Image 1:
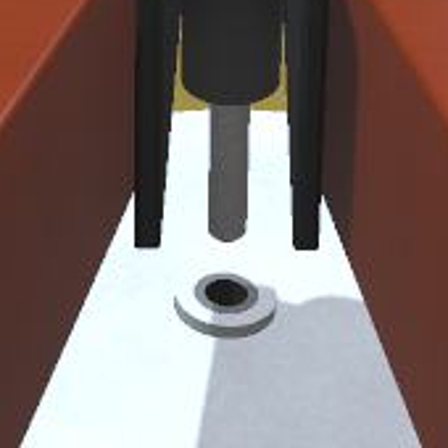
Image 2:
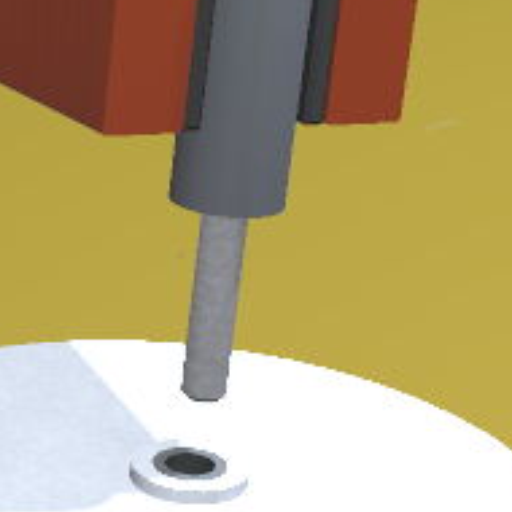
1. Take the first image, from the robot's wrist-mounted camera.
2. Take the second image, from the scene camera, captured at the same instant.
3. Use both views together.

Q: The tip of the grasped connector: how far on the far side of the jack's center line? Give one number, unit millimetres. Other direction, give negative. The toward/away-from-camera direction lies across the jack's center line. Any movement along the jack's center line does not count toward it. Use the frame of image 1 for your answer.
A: 0.2

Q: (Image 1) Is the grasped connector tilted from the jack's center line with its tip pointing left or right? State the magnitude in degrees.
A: 4 deg right

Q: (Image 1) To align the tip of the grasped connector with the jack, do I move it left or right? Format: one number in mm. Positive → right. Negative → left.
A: 0.5

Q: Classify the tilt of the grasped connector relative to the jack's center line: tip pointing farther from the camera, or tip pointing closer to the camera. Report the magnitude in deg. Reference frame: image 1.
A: 4 deg farther

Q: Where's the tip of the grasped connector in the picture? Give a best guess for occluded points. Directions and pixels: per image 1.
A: (227, 233)

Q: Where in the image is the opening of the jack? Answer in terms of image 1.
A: (226, 293)

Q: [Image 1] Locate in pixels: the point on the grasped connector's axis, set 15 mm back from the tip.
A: (230, 104)

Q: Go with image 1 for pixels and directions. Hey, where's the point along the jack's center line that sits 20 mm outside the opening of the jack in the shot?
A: (244, 116)

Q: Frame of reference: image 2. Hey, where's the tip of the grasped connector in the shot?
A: (202, 397)

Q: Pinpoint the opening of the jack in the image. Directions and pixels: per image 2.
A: (190, 464)

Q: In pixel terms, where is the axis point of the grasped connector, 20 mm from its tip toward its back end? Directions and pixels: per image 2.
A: (229, 179)

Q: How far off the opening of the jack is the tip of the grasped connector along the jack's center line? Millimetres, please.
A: 6.6 mm

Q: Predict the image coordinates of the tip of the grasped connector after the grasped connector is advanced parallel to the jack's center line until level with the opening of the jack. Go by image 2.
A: (196, 464)

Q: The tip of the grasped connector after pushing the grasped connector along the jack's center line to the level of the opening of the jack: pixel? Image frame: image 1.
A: (221, 291)

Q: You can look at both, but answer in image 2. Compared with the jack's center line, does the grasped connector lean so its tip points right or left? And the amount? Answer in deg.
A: 1 deg left
